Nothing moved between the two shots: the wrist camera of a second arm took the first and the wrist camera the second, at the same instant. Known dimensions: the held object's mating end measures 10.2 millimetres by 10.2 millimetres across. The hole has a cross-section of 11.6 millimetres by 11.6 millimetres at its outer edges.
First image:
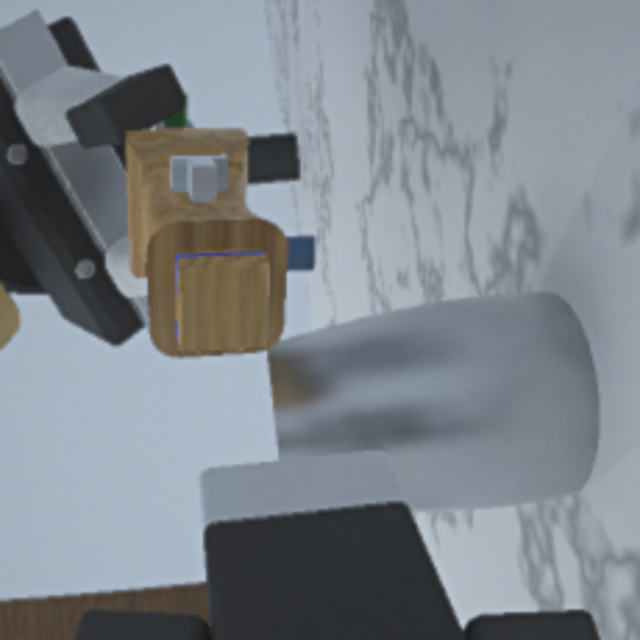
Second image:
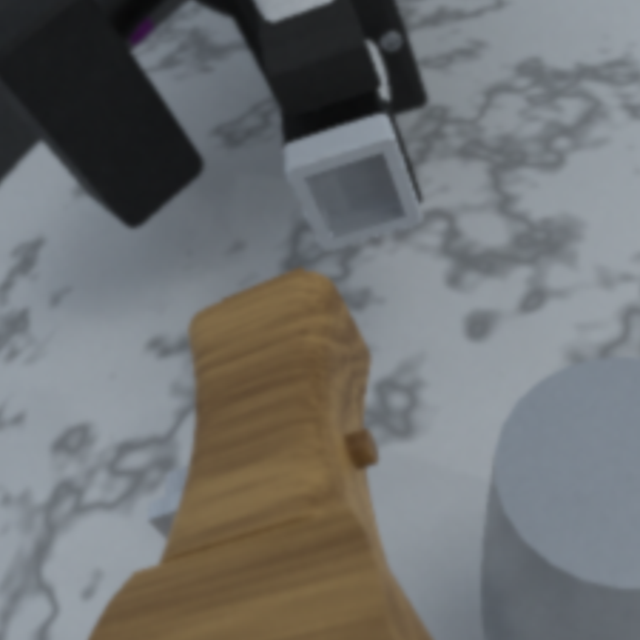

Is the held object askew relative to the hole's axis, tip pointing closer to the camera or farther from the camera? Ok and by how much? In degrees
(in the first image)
Farther, 1°
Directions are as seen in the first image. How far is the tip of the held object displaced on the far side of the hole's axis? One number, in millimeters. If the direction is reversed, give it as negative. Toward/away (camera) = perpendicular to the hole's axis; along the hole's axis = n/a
-11
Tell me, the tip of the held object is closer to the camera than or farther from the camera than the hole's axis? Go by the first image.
Closer
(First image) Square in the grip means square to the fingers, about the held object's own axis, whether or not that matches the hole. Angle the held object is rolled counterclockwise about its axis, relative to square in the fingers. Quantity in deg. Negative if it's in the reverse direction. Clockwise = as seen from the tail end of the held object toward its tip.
26
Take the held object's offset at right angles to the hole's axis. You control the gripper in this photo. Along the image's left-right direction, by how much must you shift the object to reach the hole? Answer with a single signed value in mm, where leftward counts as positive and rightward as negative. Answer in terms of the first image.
-3 mm
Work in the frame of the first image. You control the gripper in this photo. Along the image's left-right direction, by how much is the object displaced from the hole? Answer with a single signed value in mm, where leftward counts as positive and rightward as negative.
+3 mm
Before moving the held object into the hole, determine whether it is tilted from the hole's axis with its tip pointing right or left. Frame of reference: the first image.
Right
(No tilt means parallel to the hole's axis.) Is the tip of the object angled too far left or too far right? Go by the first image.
Too far right
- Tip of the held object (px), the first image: [225, 310]
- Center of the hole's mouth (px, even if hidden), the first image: [296, 530]
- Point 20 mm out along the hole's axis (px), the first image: [270, 417]
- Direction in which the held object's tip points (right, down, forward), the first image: [0.27, 0.51, -0.82]
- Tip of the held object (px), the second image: [281, 312]
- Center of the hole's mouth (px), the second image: [356, 197]
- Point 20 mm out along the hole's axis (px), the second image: [373, 279]
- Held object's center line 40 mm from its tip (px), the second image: [280, 602]
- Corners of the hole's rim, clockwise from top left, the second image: [303, 177], [383, 152], [406, 216], [331, 239]
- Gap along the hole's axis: 26 mm
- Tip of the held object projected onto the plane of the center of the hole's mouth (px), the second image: [275, 198]
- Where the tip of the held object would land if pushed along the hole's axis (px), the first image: [243, 433]
